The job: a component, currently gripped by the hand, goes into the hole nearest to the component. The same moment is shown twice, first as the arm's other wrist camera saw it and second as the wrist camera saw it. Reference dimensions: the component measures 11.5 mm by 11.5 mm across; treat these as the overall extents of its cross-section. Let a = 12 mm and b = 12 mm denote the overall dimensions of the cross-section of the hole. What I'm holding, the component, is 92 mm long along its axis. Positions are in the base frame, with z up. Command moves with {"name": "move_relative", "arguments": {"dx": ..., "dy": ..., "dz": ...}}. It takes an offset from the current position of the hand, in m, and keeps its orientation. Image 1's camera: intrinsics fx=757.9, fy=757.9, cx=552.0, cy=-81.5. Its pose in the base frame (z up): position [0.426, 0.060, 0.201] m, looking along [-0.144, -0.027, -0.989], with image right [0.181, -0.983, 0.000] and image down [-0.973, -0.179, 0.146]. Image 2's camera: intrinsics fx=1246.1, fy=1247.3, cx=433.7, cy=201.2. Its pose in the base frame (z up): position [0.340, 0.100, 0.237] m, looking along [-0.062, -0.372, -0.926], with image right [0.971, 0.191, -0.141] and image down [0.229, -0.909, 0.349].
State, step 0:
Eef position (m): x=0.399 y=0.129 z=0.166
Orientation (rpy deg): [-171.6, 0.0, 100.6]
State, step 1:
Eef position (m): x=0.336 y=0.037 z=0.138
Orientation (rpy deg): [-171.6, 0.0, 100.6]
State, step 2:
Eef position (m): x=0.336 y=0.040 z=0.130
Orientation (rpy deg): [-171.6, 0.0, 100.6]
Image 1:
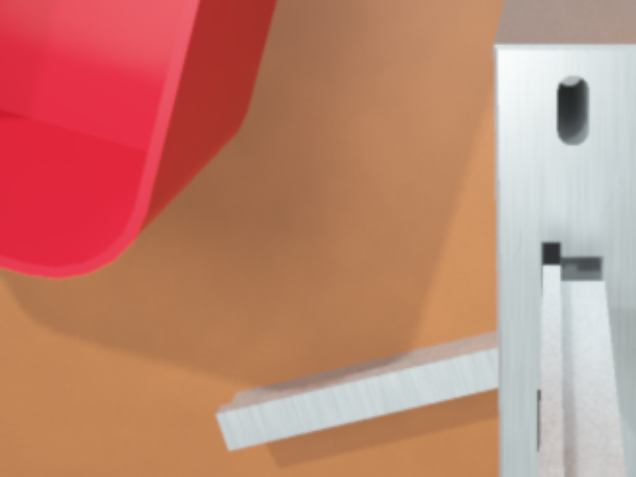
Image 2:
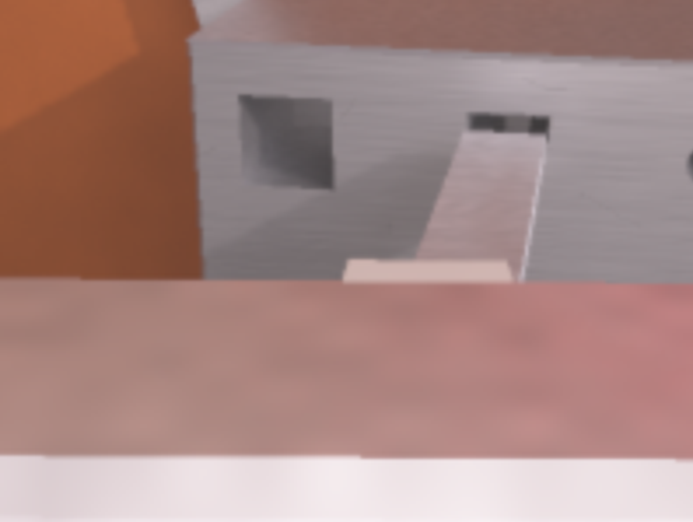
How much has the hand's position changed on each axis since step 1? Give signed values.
x=0.000 y=0.003 z=-0.008
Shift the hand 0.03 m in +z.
{"name": "move_relative", "arguments": {"dx": 0.000, "dy": 0.000, "dz": 0.030}}
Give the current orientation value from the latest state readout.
[-171.6, 0.0, 100.6]
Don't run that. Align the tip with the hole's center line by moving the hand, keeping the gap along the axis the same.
{"name": "move_relative", "arguments": {"dx": 0.000, "dy": 0.000, "dz": 0.000}}
